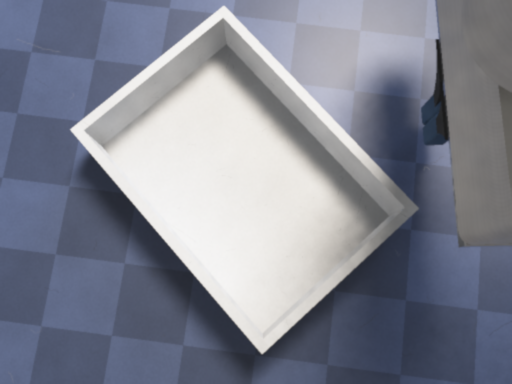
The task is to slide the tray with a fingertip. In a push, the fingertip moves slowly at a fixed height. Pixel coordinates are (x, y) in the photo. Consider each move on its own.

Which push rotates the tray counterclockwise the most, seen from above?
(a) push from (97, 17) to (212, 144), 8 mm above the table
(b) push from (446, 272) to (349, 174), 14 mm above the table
(b)

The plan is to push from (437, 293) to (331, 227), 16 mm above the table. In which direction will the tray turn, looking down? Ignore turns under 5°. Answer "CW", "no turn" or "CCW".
no turn
